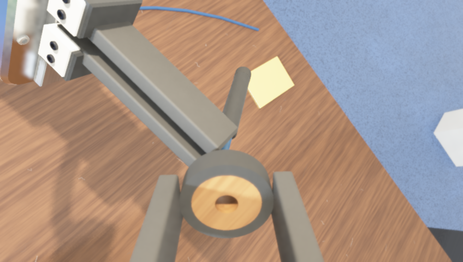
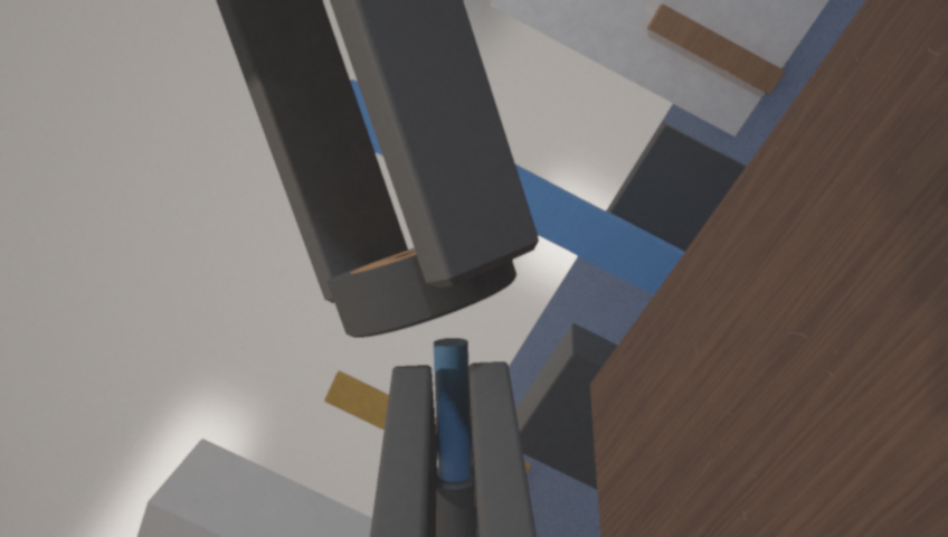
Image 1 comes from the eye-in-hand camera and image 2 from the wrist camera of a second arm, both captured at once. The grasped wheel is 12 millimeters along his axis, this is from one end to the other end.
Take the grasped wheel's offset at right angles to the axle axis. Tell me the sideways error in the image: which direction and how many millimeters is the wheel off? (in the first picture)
Right, 6 mm

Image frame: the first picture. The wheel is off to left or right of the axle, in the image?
Right

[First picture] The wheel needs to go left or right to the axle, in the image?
Left

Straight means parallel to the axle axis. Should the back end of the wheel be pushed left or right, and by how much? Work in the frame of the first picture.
Left, 8°

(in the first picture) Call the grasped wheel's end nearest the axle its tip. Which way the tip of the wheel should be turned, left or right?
It should be turned to the right.

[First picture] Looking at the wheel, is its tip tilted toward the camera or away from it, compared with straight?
away
